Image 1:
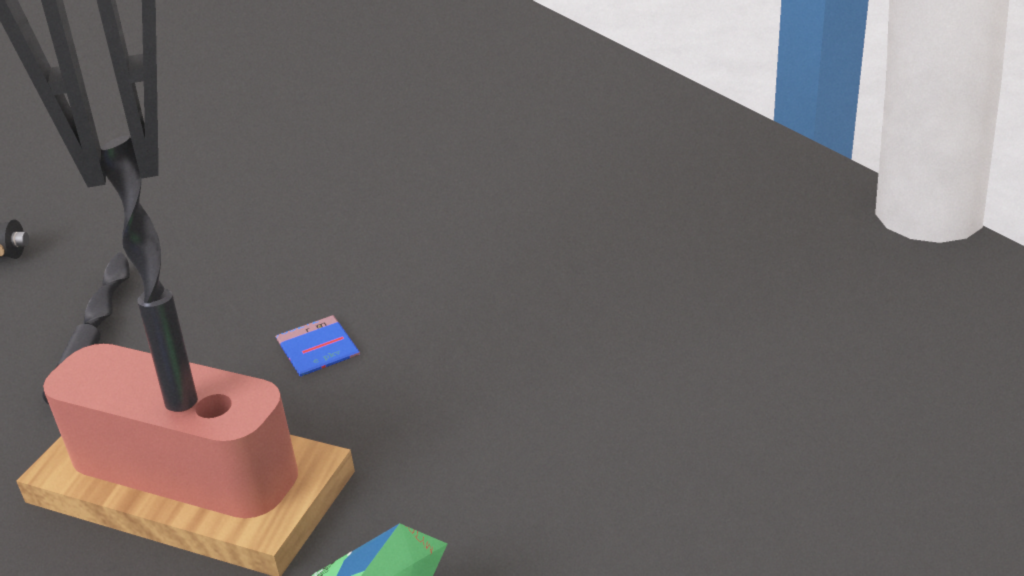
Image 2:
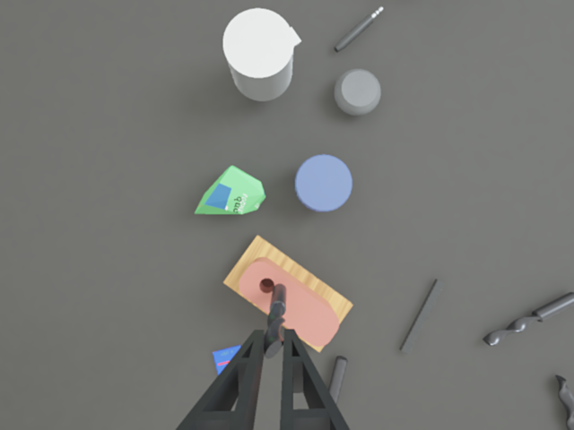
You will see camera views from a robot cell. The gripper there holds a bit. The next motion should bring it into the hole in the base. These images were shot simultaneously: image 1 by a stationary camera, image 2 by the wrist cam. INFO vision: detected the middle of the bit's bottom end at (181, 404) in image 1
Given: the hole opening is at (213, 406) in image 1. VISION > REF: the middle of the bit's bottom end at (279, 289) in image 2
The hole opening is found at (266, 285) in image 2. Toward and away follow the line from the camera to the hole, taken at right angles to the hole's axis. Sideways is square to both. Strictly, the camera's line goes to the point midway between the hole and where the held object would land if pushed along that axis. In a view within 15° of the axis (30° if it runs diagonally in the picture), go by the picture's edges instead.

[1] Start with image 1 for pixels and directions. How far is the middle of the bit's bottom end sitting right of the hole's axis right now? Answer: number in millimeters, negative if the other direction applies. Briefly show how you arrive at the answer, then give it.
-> Leading end at (181, 404), hole at (213, 406)
Gap along the axis ≈ 0.8 mm
Pushed straight in, it lands at (182, 406)
Its miss has a component of 29.8 px left
Scale that way ≈ 3.4 px/mm
Offset = 29.8 / 3.4 = 8.8 mm
So: -8.8

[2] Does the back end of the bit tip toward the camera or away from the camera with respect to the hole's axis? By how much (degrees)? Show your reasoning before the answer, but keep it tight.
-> If it were straight, the bit would be seen about 52° from end-on
It's seen about 56° from end-on
Its back end leans 56 - 52 = 4° away from the camera, so its leading end points toward the camera
So: Away, 4°

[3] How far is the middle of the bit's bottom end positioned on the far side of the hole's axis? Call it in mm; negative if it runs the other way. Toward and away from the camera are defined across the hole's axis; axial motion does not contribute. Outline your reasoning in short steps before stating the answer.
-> Leading end at (181, 404), hole at (213, 406)
Gap along the axis ≈ 0.8 mm
Pushed straight in, it lands at (182, 406)
Its miss has a component of 8.7 px away from the camera
Scale that way ≈ 2.04 px/mm
Offset = 8.7 / 2.04 = 4.3 mm
So: 4.3

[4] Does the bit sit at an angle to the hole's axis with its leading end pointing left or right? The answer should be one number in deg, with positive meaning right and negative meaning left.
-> -2
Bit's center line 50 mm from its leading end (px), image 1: (145, 261)
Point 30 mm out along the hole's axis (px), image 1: (191, 328)
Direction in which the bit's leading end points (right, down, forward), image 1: [0.07, 0.86, 0.51]
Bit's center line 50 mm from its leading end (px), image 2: (276, 316)
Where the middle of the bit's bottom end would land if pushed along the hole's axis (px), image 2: (279, 289)

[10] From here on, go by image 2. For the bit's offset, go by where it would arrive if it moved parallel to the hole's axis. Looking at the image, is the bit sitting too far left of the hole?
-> No

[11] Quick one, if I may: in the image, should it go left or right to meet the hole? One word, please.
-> left
